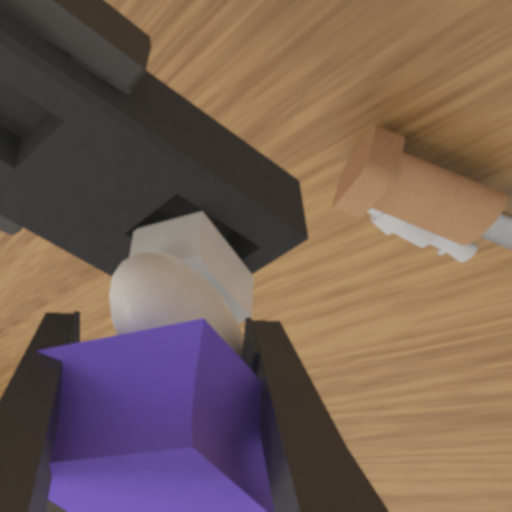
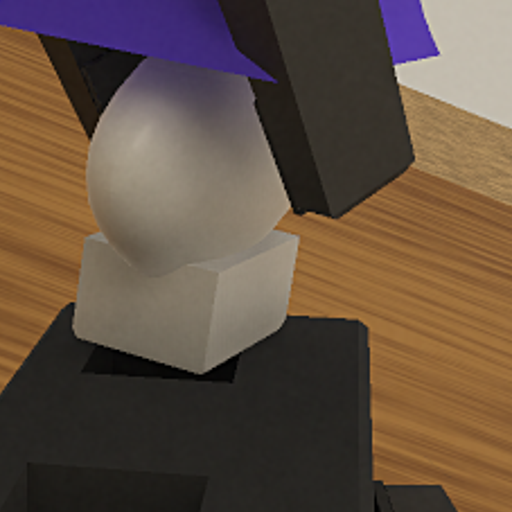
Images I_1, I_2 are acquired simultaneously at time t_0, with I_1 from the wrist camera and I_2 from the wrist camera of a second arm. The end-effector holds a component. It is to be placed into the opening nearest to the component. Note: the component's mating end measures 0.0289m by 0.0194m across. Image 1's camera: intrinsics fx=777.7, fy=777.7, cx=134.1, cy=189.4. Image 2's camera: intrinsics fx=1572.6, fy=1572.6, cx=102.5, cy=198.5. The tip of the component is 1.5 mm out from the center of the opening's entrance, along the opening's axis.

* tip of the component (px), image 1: x=195, y=251
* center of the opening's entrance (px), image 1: x=193, y=240
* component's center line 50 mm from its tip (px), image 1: x=176, y=437
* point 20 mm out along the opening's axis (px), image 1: x=194, y=303
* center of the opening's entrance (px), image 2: x=169, y=346
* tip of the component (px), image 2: x=181, y=333
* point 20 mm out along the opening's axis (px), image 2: x=173, y=204
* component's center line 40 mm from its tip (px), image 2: x=225, y=49
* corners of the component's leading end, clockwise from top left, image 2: x=76, y=337, x=164, y=297, x=278, y=329, x=201, y=374
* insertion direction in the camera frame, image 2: [-0.02, 0.98, 0.19]
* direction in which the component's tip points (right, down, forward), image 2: [-0.14, 0.96, 0.23]
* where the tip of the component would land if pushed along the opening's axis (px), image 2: x=181, y=343
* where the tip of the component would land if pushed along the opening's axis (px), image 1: x=195, y=246
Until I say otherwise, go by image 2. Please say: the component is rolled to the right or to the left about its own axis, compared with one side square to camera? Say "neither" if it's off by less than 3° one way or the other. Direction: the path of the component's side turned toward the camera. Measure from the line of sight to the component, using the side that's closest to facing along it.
left
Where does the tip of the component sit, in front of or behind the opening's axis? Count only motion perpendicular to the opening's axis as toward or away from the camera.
behind
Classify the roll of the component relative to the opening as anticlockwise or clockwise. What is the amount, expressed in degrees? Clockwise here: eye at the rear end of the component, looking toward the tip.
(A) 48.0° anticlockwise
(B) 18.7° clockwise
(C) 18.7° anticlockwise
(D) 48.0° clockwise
B
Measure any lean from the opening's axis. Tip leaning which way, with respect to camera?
Away from the camera.
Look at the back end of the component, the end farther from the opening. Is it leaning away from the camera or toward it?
Toward it
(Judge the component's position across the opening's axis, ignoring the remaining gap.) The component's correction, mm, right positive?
-1.7 mm
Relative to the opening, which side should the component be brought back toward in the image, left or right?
Left
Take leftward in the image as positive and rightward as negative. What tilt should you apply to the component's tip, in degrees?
-6.7°
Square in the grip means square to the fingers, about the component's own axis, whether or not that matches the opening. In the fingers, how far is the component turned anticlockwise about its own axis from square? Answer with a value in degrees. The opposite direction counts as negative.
31.8
